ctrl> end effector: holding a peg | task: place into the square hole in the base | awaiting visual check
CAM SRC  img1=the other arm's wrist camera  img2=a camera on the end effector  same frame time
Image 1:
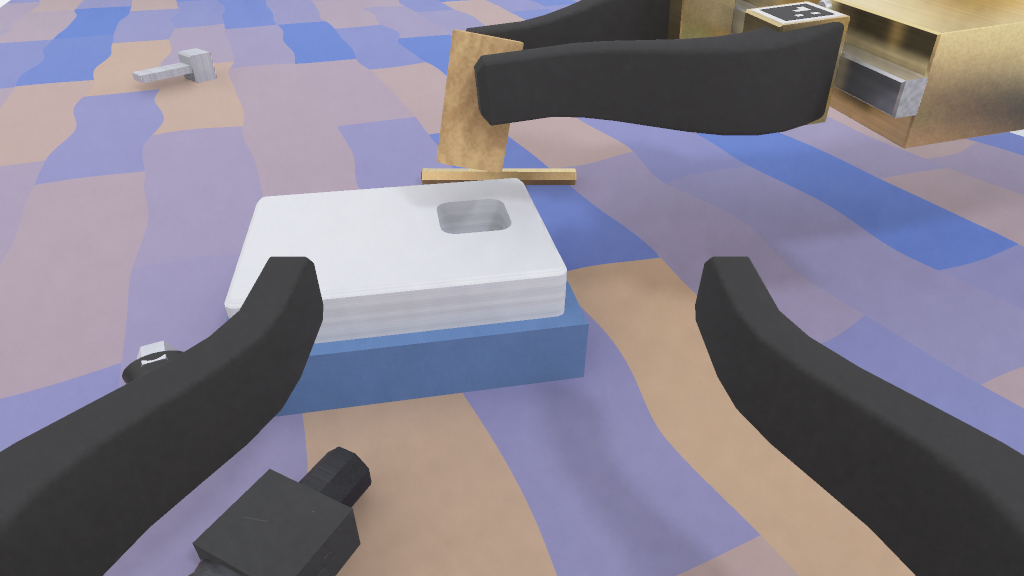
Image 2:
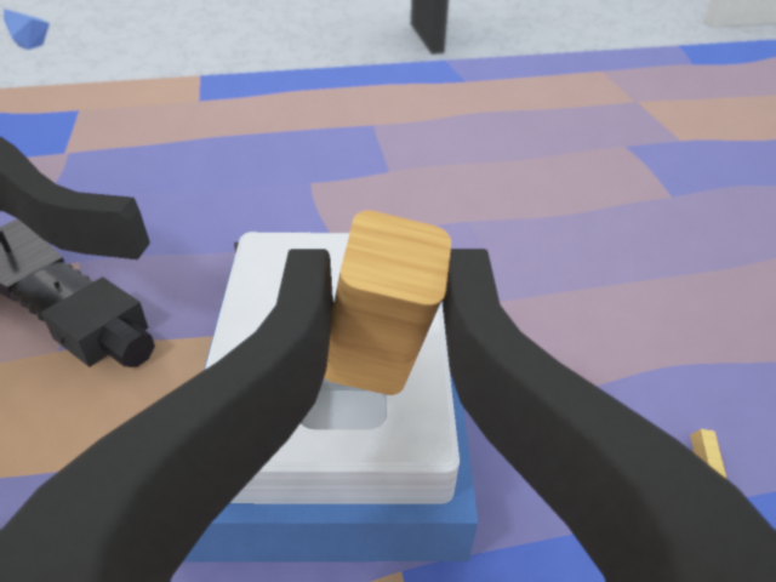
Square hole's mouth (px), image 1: [473, 215]
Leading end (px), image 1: [469, 161]
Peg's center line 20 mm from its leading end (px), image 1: [480, 89]
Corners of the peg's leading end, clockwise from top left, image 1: [438, 150], [499, 160], [502, 173], [435, 162]
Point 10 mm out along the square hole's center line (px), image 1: [472, 183]
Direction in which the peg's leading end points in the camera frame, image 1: [-0.17, 0.90, 0.39]
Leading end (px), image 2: [367, 352]
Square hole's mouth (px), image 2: [343, 393]
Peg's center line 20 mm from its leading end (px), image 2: [384, 299]
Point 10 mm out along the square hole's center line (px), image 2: [342, 365]
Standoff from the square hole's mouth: 14.4 mm
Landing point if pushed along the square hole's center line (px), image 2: [367, 394]
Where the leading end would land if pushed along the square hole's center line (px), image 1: [470, 207]
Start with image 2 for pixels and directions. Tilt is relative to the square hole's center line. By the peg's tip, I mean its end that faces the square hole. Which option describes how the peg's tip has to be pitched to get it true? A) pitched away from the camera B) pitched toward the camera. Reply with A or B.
B
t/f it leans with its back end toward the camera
true
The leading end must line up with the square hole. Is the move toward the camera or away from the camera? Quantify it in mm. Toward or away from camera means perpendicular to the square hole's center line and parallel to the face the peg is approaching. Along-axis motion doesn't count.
0.3 mm away
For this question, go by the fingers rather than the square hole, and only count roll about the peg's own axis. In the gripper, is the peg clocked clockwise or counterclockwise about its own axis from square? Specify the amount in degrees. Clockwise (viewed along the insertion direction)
9° clockwise
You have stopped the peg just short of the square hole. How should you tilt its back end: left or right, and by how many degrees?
Left, 9°
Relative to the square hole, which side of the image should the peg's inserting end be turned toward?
Right
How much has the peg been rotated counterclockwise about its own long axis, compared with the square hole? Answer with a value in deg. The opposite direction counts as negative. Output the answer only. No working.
-8
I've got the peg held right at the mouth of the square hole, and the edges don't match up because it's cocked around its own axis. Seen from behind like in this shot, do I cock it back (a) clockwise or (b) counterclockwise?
b
